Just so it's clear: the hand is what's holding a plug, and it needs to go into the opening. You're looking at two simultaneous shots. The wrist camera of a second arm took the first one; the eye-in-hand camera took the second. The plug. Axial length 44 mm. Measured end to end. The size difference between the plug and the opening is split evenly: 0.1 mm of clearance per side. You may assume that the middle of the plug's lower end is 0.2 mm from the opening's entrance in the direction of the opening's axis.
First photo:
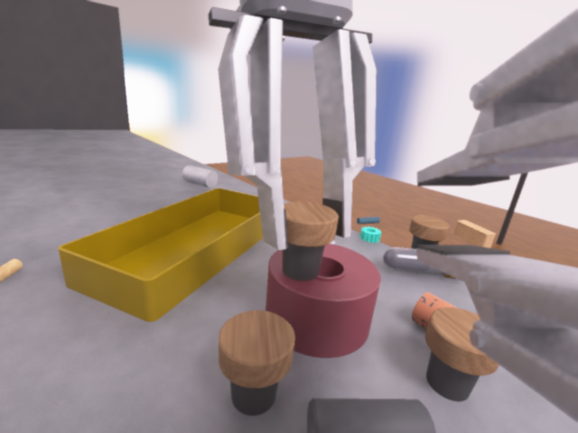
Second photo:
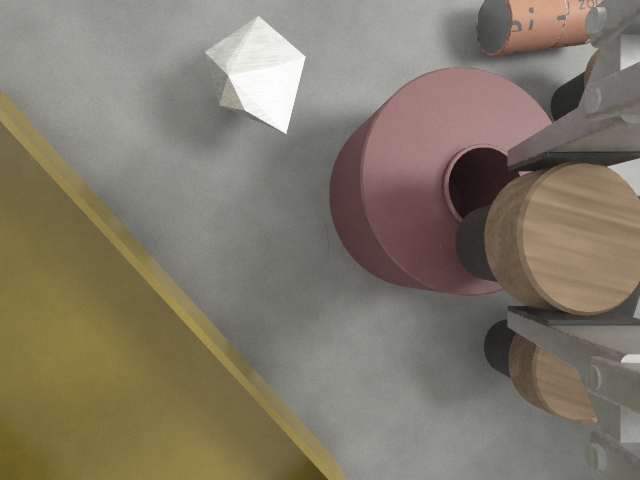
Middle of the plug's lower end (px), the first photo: (300, 270)
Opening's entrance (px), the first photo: (324, 266)
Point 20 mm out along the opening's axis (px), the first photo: (327, 241)
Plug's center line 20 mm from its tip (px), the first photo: (303, 244)
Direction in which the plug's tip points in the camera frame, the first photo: [-0.09, 0.93, 0.36]
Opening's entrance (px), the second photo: (486, 187)
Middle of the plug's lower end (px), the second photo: (488, 243)
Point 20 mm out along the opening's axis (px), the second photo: (523, 177)
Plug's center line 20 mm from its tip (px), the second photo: (526, 241)
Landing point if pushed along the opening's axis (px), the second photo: (488, 243)
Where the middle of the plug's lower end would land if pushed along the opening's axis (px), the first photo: (300, 271)
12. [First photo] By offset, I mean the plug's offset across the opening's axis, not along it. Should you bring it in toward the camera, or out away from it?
Out away from it
